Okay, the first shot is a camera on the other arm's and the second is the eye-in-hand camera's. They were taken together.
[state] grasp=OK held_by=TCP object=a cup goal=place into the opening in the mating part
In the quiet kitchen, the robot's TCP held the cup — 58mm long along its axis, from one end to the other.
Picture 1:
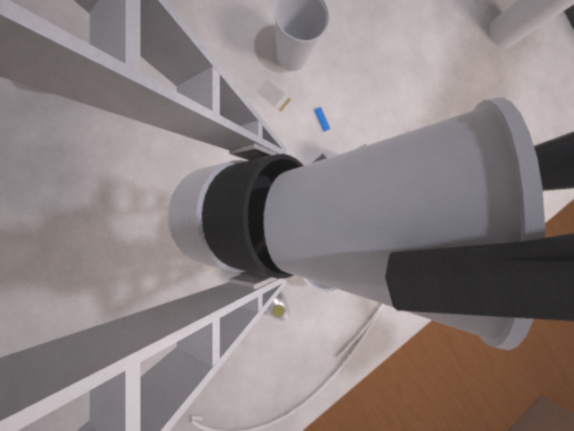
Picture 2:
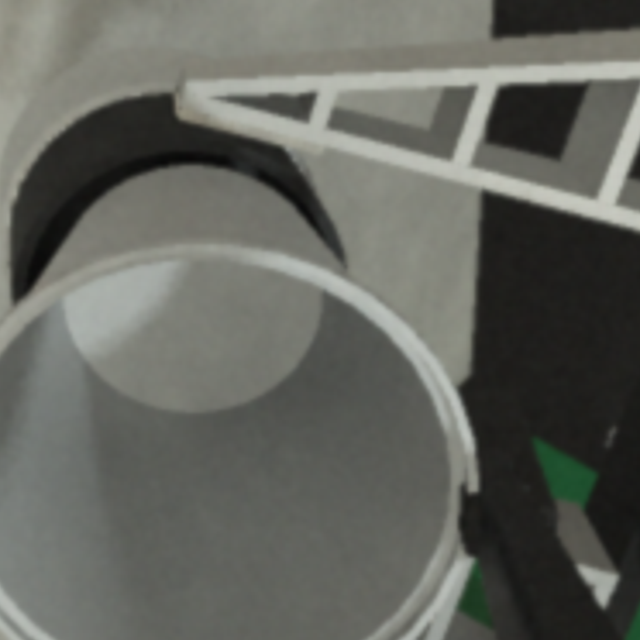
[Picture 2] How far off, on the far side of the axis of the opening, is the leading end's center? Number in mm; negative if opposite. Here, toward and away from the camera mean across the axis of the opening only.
-1.4

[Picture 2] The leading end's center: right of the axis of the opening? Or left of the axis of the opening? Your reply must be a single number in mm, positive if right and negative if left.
1.9

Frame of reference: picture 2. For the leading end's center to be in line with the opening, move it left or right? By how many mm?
left, 1.9 mm

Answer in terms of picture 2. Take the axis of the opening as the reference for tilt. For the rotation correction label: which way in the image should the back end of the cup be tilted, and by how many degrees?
Right, 6°

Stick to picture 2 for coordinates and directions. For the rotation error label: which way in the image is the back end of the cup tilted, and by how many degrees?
Left, 6°

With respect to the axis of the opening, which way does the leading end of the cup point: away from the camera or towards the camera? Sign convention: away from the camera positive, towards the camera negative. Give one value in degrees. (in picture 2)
3

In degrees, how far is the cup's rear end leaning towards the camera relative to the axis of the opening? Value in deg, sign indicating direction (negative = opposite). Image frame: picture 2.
3
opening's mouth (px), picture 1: [290, 216]
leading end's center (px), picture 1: [293, 221]
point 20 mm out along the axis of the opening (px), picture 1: [335, 216]
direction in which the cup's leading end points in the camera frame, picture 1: [-0.86, 0.02, 0.51]
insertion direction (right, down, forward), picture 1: [-0.79, 0.00, 0.61]
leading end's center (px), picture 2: [191, 293]
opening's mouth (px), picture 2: [179, 299]
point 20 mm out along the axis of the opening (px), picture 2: [198, 357]
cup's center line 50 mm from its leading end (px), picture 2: [199, 460]
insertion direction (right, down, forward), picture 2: [0.00, -0.31, 0.95]
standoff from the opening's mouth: 2.5 mm
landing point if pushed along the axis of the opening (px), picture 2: [189, 287]
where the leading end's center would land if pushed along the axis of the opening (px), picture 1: [288, 221]
